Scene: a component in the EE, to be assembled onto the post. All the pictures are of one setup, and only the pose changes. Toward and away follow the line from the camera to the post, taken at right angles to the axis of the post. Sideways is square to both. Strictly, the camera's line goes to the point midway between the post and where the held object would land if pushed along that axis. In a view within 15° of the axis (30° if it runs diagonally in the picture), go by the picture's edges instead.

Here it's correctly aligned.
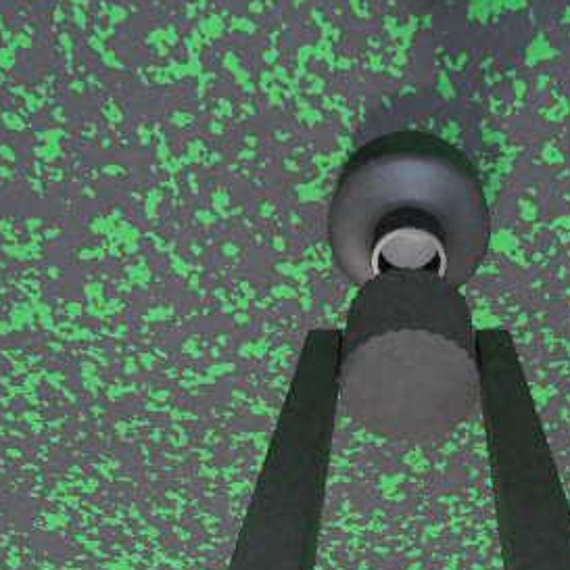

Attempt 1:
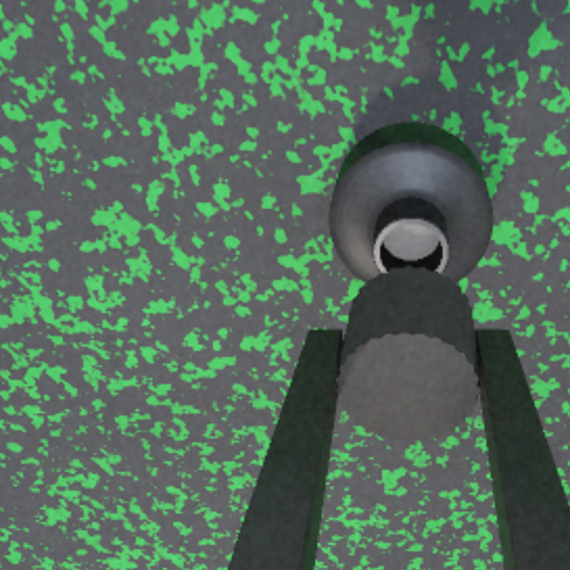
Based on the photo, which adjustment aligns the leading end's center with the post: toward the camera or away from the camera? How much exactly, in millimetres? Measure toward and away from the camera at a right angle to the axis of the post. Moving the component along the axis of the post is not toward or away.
1.8 mm toward
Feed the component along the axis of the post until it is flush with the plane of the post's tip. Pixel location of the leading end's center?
(410, 260)

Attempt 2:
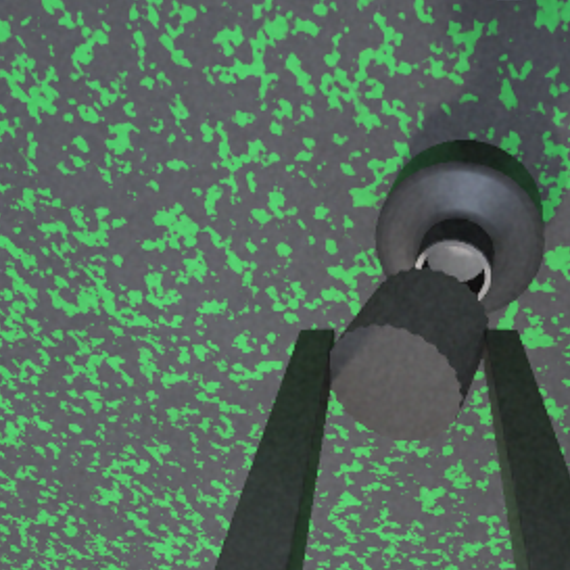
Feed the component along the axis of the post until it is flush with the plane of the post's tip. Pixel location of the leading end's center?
(439, 275)

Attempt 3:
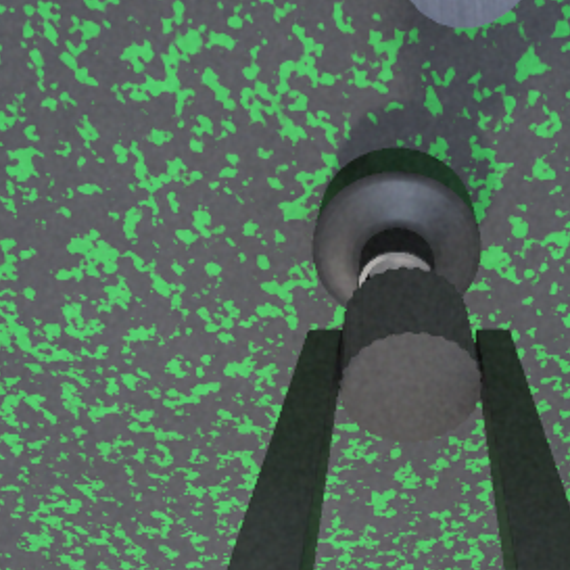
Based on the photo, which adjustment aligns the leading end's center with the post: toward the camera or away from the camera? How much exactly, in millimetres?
2.8 mm away
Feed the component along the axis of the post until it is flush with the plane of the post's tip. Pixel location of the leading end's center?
(404, 276)

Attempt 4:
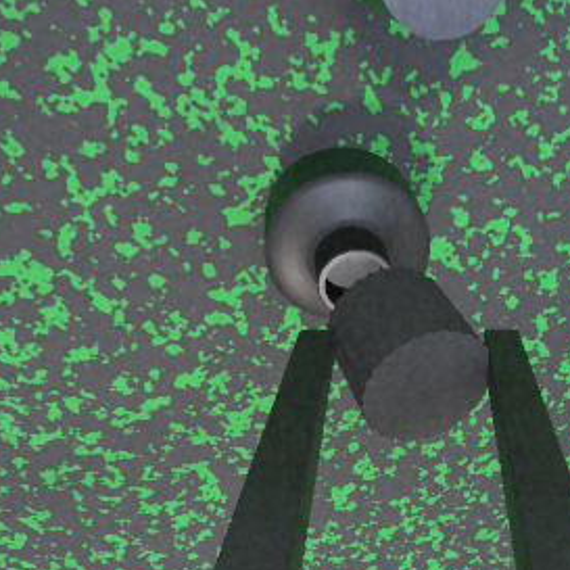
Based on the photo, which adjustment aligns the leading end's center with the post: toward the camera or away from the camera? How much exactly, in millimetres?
3.9 mm away
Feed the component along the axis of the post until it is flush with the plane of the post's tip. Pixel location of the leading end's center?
(372, 266)

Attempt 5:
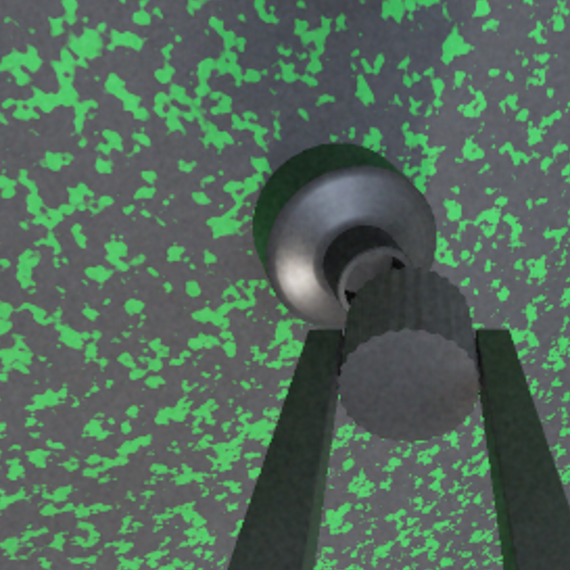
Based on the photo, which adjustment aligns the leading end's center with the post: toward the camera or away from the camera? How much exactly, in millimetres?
2.0 mm toward
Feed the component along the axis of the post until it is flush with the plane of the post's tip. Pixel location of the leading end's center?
(385, 289)

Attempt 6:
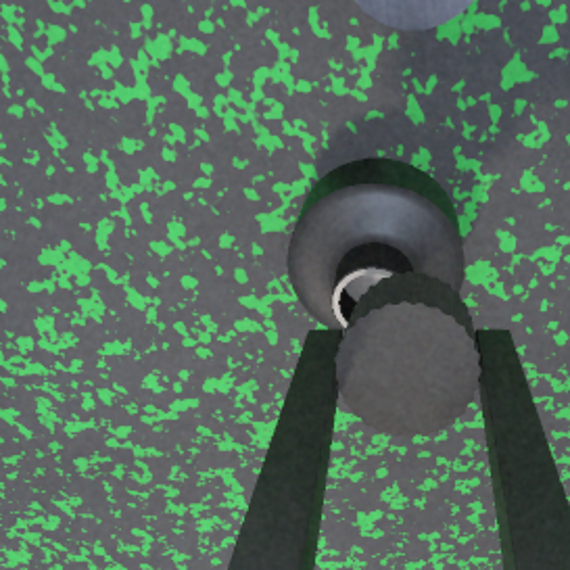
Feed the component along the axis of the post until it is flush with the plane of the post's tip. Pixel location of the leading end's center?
(411, 305)

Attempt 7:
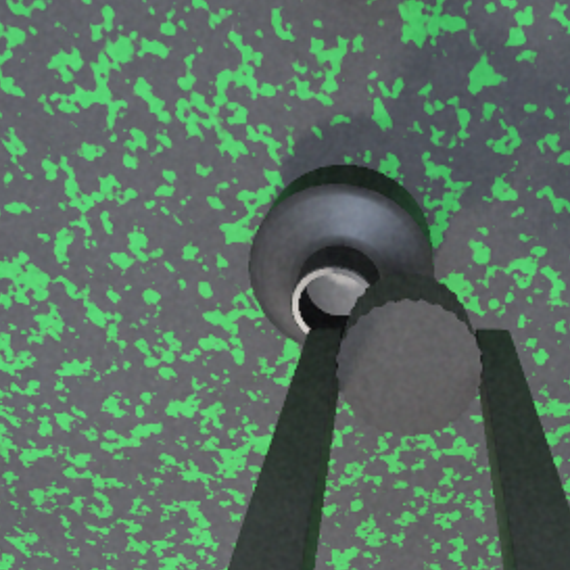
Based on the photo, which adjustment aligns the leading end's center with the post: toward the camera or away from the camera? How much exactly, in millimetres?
2.2 mm toward
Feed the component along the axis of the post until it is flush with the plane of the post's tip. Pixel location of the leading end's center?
(408, 325)
